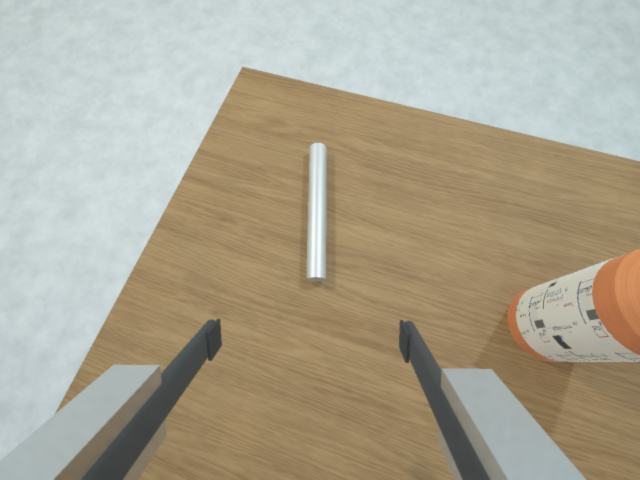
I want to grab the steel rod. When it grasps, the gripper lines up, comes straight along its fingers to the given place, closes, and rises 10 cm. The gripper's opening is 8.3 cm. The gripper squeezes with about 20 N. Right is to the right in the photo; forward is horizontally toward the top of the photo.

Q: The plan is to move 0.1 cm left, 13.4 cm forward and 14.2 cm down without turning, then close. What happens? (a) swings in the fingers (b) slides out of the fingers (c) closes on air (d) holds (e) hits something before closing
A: d
